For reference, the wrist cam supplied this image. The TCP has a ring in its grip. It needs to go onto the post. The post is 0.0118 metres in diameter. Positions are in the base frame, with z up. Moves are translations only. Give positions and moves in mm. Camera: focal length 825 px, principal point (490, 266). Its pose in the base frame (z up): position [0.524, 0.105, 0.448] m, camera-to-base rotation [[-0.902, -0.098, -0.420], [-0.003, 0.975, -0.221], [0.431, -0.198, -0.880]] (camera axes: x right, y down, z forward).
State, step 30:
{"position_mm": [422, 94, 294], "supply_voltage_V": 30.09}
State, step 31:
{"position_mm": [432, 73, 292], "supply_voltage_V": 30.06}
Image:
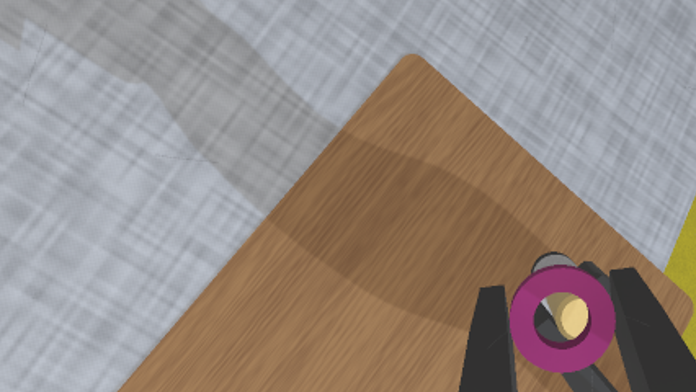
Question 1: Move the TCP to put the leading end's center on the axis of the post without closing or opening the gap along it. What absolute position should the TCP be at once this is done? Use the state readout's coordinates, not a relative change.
[427, 74, 294]
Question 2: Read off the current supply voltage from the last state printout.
30.06 V
